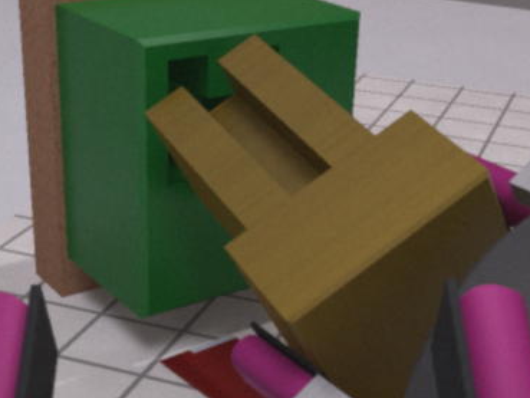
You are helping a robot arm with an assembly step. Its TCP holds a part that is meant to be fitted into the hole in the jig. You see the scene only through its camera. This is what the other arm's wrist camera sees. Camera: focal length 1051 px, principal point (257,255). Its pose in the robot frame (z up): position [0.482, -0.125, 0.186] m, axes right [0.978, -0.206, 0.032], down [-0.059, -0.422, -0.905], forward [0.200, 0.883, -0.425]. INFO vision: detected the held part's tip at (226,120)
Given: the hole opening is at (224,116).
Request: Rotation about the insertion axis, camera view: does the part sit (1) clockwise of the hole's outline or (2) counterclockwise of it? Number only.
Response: 2
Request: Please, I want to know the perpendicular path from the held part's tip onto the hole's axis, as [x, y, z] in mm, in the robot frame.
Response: [3.2, 1.3, -1.1]
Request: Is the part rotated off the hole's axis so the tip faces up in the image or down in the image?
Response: Up
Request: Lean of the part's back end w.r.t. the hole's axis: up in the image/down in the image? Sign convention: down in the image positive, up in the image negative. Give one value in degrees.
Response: 11.7
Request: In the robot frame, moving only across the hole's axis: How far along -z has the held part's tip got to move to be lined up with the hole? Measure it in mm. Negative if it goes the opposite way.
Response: 1
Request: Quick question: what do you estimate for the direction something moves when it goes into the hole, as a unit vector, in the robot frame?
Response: [-0.39, 0.92, 0.00]
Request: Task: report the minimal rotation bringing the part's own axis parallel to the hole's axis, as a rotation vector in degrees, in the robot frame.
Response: [-9, -4, 6]
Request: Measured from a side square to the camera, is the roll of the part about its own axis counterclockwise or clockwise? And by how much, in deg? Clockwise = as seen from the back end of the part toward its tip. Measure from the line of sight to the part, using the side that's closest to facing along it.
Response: 12.2° clockwise
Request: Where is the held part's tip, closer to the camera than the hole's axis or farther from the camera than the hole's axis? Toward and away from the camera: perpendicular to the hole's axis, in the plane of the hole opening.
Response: Closer
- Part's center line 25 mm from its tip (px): (267,161)
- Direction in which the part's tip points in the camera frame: [-0.47, -0.54, 0.70]
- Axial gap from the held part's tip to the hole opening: 6 mm
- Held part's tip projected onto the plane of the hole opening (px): (214,114)
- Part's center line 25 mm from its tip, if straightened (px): (276,145)
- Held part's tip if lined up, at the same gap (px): (236,122)
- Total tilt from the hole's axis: 11.7°
